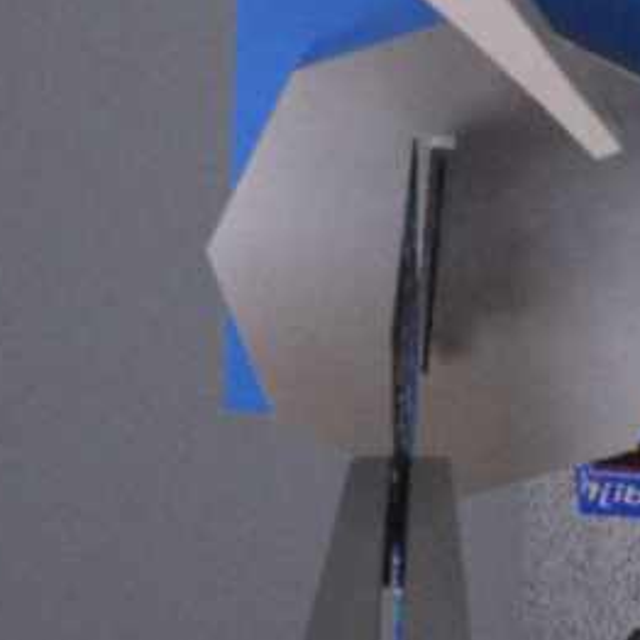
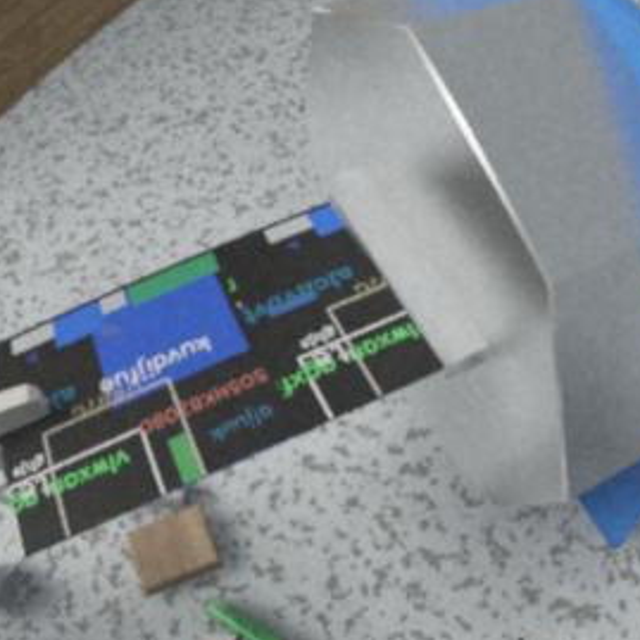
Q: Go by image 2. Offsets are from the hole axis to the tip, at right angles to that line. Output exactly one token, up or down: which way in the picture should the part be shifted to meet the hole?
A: up
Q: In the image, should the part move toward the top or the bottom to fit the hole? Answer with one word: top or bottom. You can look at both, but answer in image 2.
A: top
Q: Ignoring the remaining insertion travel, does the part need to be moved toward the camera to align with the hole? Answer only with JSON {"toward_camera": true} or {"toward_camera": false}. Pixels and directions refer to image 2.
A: {"toward_camera": false}
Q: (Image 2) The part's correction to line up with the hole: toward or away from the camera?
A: Away
